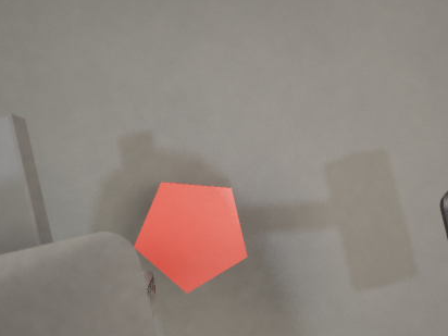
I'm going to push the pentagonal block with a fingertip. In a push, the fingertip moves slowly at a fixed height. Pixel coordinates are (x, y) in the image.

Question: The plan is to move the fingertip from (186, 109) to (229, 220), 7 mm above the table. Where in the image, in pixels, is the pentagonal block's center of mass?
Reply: (193, 227)

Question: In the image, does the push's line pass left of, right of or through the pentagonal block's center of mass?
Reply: Right of it

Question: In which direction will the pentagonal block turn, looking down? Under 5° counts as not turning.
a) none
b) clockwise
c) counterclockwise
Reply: b
